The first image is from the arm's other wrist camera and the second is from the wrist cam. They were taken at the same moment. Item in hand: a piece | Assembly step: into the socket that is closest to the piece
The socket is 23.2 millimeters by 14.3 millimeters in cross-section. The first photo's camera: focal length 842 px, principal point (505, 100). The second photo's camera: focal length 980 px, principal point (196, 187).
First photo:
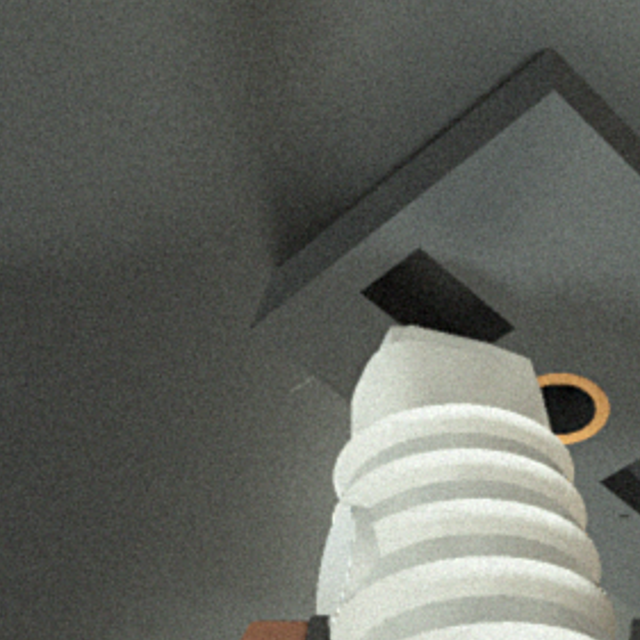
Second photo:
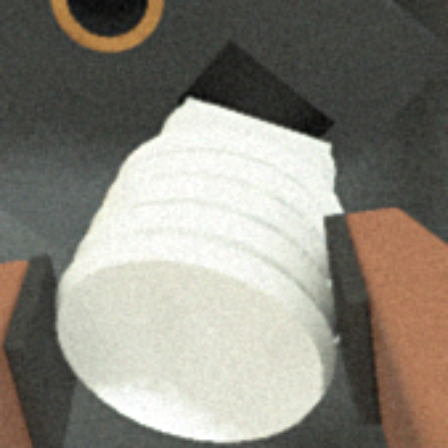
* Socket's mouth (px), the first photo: (438, 310)
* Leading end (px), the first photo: (441, 352)
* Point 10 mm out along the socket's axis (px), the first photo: (432, 353)
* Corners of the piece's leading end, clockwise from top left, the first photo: (413, 326), (487, 343), (468, 378), (395, 362)
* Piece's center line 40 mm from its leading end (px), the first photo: (472, 596)
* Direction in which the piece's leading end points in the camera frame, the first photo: [-0.16, -0.44, 0.89]
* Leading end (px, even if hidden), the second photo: (250, 144)
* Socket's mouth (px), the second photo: (255, 113)
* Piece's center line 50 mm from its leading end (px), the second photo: (195, 328)
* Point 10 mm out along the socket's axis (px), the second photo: (259, 135)
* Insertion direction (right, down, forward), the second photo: [0.00, -0.42, 0.91]
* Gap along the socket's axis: 10.8 mm
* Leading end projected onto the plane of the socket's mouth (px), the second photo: (247, 120)
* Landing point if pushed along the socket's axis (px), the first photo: (447, 305)
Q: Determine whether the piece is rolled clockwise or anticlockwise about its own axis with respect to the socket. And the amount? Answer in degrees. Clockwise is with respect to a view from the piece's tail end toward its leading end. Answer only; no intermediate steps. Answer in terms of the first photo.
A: Anticlockwise, 23.3 degrees
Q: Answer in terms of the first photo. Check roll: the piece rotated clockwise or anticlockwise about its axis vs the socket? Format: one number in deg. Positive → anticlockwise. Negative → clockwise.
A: +23.3
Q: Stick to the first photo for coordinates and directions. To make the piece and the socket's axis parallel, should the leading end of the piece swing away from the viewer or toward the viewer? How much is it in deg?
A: Toward, 3.0 degrees
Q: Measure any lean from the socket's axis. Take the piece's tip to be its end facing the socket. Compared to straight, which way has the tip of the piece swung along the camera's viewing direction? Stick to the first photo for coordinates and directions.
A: Away from the camera
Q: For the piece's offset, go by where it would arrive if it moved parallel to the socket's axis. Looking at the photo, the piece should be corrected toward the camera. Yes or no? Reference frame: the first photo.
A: No
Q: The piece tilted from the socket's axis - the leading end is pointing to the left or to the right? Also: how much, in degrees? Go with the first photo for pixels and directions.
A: Left, 10.0 degrees
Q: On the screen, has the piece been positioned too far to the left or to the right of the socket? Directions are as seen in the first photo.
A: It has been positioned too far to the right.
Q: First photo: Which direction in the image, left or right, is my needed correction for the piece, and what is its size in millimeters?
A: Left, 1.4 mm
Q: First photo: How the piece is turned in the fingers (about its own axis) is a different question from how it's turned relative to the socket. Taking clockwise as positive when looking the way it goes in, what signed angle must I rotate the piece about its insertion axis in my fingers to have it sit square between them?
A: -24.9°
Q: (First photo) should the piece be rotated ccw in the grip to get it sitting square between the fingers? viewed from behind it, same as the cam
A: yes
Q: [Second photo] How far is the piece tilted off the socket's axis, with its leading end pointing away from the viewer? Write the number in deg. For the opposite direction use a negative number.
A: -1.5
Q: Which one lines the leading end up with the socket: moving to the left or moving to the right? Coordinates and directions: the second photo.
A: Right
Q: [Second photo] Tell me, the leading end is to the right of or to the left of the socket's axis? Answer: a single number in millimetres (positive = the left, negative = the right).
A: +1.6
